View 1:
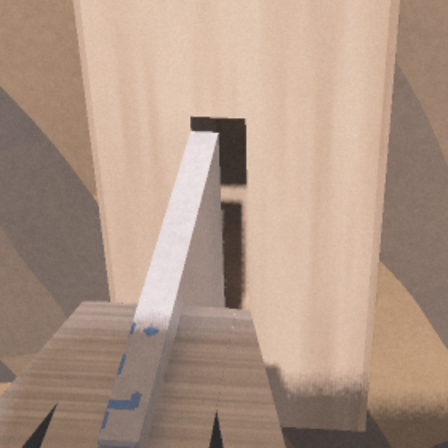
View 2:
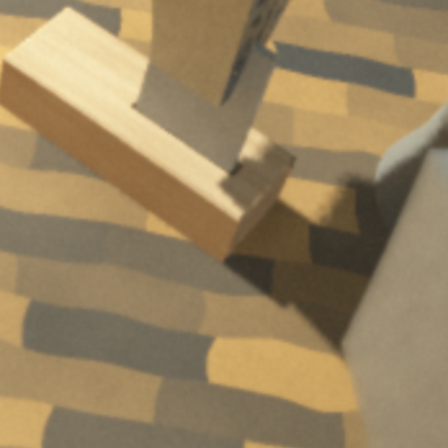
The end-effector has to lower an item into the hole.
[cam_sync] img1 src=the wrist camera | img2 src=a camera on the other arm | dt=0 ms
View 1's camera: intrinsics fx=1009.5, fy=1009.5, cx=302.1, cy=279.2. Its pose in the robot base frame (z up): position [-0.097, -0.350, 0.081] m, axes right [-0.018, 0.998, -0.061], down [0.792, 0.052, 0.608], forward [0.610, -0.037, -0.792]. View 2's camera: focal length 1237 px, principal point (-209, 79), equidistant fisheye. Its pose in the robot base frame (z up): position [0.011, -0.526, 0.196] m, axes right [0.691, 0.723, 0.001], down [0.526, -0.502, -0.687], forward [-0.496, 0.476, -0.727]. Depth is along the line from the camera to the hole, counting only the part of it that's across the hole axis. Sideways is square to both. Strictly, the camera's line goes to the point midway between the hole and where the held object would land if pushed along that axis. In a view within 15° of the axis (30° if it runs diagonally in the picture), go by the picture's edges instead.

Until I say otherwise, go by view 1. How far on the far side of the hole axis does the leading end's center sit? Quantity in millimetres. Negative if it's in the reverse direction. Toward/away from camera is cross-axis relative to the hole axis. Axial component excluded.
+0.2

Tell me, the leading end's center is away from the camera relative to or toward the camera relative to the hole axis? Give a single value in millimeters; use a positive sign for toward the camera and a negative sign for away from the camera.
-0.2

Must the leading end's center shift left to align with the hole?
no

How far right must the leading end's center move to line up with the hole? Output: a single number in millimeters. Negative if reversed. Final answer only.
+1.0

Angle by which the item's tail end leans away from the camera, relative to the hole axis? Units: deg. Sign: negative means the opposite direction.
0

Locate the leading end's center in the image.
(210, 258)

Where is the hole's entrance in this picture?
(223, 257)

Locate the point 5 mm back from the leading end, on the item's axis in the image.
(202, 296)

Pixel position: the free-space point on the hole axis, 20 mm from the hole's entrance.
(186, 434)

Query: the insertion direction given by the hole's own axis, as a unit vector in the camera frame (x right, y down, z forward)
[0.06, -0.61, 0.79]

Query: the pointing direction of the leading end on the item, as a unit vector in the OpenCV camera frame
[0.06, -0.61, 0.79]

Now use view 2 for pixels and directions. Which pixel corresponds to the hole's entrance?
(186, 135)

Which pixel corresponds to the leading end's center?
(184, 138)

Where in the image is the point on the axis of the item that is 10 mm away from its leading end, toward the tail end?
(195, 104)

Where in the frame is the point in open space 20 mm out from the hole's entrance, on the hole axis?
(210, 66)

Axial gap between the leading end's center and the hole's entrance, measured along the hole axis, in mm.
0.2 mm

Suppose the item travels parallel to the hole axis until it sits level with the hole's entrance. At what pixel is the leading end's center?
(184, 138)

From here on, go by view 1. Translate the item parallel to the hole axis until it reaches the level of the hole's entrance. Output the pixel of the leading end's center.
(210, 257)
